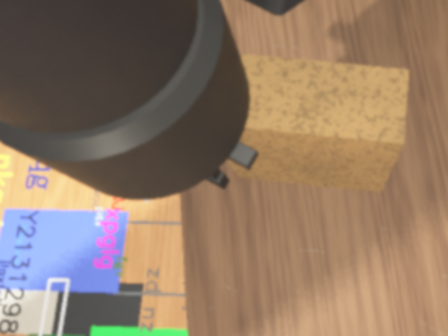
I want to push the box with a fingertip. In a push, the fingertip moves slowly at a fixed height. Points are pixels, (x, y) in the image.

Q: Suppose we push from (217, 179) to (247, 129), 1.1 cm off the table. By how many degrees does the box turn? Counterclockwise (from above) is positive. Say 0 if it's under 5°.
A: -26
